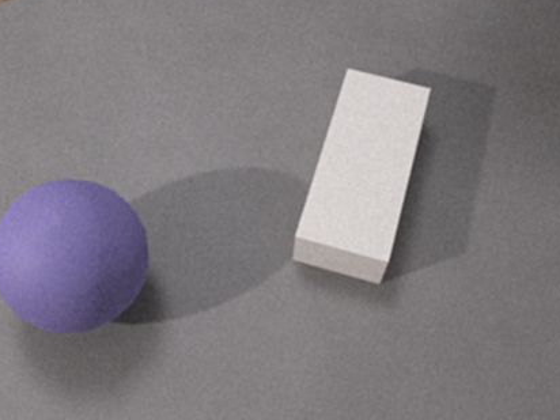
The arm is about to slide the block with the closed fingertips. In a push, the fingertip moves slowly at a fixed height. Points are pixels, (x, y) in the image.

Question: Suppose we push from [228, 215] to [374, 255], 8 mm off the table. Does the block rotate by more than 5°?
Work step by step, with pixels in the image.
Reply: In the image, it goes mostly right.
The center of mass is at [363, 172]. Projected to the push's height, it's at [361, 177].
The push's line passes below the center of mass.
Pushing right, below the center of mass, turns it counterclockwise.
Answer: Yes.
